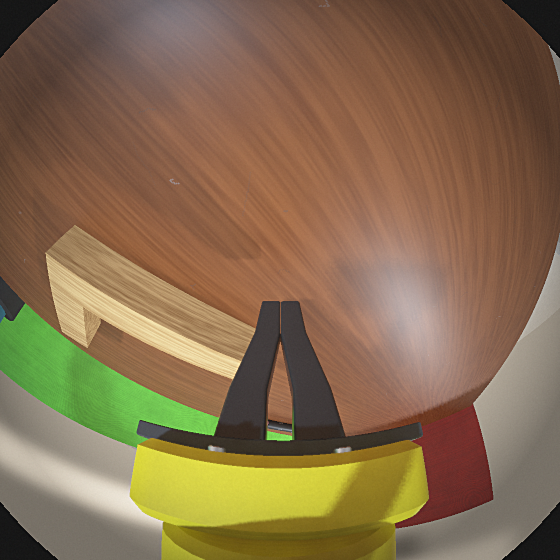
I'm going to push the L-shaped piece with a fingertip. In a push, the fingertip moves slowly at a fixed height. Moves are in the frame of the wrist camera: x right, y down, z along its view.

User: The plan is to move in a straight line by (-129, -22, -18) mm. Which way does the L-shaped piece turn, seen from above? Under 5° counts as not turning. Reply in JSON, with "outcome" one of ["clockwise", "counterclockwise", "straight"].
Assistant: {"outcome": "counterclockwise"}

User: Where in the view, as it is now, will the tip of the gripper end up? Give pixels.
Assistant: (67, 266)

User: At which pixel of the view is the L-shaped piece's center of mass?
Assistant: (120, 309)
